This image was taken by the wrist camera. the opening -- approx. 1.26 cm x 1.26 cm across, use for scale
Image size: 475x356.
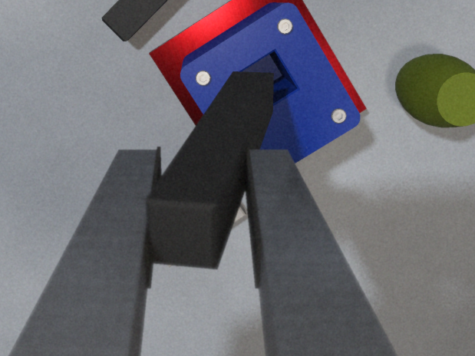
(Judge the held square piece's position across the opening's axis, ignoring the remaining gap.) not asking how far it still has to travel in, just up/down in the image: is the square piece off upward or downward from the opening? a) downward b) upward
a
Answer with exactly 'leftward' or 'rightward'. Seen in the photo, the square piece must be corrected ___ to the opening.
rightward
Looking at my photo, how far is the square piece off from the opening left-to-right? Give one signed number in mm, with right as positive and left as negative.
-4.5 mm
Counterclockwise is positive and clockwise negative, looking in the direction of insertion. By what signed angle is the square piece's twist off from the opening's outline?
-32°
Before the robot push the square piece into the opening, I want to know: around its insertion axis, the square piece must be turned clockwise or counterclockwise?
Counterclockwise
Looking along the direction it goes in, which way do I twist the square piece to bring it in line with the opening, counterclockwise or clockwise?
Twist it 32° counterclockwise.
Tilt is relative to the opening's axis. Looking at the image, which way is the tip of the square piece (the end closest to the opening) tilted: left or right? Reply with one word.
right
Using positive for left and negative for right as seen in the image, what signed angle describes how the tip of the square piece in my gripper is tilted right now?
-12°
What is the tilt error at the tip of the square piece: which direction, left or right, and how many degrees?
Right, 12°
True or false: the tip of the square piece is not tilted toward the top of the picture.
False
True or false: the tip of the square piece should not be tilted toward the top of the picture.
True
